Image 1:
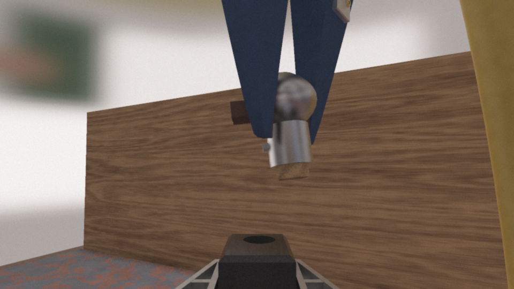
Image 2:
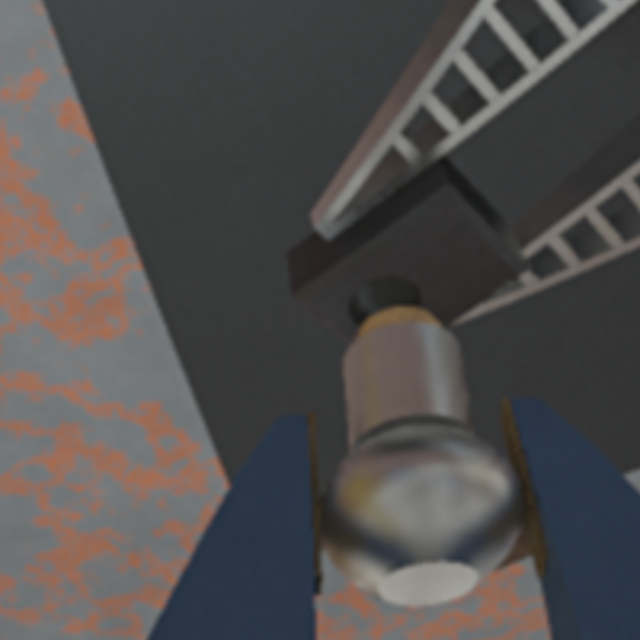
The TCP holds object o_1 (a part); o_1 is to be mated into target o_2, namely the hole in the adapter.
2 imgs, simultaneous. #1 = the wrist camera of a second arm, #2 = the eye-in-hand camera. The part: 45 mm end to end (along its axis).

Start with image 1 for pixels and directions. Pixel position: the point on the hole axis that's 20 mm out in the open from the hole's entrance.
[259, 193]
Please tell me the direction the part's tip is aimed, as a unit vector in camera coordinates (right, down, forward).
[0.10, 0.97, -0.21]
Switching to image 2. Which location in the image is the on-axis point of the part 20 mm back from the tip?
[411, 434]
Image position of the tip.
[398, 333]
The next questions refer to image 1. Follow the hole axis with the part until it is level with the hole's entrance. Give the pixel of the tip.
[294, 244]
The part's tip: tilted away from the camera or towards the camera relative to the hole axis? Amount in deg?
7° towards
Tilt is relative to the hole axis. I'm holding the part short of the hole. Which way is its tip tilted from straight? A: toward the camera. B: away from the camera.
A
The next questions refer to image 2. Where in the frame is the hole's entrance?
[385, 305]
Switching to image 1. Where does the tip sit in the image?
[293, 178]
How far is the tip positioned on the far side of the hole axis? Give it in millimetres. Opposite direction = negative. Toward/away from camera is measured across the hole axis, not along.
-8
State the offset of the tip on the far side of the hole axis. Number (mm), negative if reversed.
-8
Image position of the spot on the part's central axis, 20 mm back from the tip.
[287, 132]
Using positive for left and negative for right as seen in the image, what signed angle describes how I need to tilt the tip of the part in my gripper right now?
6°
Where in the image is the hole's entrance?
[259, 239]
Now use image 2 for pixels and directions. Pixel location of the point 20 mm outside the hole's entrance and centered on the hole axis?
[401, 375]
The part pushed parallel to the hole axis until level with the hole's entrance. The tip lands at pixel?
[375, 236]
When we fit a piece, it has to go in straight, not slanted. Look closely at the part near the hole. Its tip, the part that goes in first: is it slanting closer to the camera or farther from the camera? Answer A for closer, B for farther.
A
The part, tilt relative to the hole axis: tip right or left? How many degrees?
4° right
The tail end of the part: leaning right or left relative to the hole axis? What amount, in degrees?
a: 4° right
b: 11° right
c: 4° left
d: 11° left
c
